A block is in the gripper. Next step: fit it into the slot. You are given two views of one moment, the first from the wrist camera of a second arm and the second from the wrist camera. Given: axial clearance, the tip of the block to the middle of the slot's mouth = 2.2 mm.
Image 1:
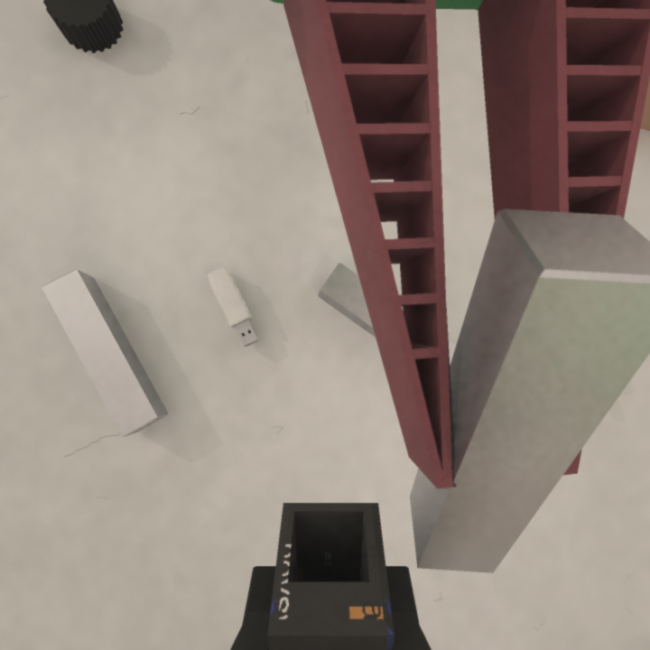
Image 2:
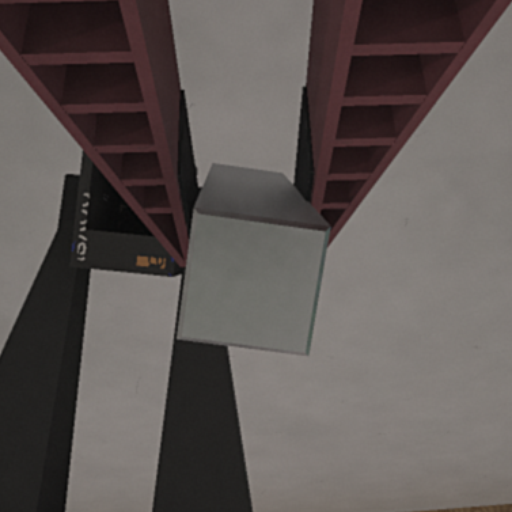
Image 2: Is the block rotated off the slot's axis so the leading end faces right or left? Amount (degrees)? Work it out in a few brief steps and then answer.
Leading end at [242, 202]
50 mm back along its center line: [247, 237]
If it were straight, that would be at [241, 182]
The difference has a component of 5.3 px right
At about 5.48 px/mm, that's 5.3 / 5.48 = 1.0 mm
Its tail end leans asin(1.0 / 50) = 1° that way, so its leading end points left
So: Left, 1°
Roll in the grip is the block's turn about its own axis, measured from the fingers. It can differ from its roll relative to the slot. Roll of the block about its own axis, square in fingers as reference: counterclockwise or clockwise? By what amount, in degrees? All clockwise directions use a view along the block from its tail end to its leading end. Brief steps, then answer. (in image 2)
Across its leading end, its midline runs from [210, 197] to [274, 206]
Square in the fingers, that would run from [210, 203] to [275, 201]
So it's rolled about 10° clockwise
So: Clockwise, 10°
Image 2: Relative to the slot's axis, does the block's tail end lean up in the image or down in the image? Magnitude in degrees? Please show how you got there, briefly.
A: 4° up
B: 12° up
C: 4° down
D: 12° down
Leading end at [242, 202]
50 mm back along its center line: [247, 237]
If it were straight, that would be at [241, 182]
The difference has a component of 55.5 px down in the image
At about 5.47 px/mm, that's 55.5 / 5.47 = 10.1 mm
Its tail end leans asin(10.1 / 50) = 12° that way, so its leading end points up in the image
So: D
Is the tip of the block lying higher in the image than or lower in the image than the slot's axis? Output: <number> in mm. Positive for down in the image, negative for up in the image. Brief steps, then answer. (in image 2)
Leading end at [242, 202], slot at [125, 196]
Gap along the axis ≈ 2.2 mm
Pushed straight in, it lands at [242, 203]
Its miss has a component of 6.4 px down in the image
Scale that way ≈ 3.81 px/mm
Offset = 6.4 / 3.81 = 1.7 mm
So: 1.7
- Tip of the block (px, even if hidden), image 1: [448, 533]
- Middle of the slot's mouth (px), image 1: [328, 543]
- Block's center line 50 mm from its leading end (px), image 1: [507, 407]
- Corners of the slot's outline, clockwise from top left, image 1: [294, 511], [363, 511], [369, 582], [287, 582]
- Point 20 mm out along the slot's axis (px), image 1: [328, 489]
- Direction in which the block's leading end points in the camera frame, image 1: [-0.04, 0.78, 0.63]
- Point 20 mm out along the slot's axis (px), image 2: [110, 189]
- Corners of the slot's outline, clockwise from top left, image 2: [93, 156], [166, 163], [158, 237], [85, 229]
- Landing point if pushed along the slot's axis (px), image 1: [446, 538]
